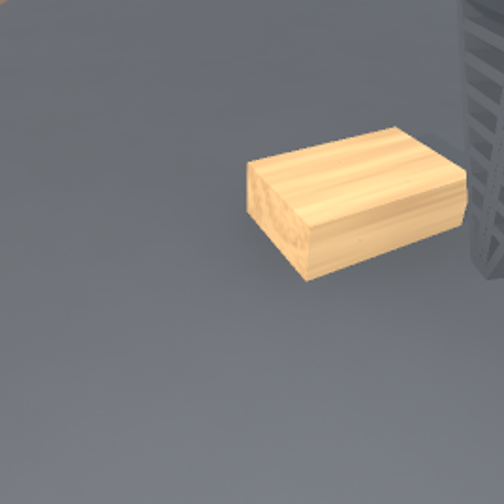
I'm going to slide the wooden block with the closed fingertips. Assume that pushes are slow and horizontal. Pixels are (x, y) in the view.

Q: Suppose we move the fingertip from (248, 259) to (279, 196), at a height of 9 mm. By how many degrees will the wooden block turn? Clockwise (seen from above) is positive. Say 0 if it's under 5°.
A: 22
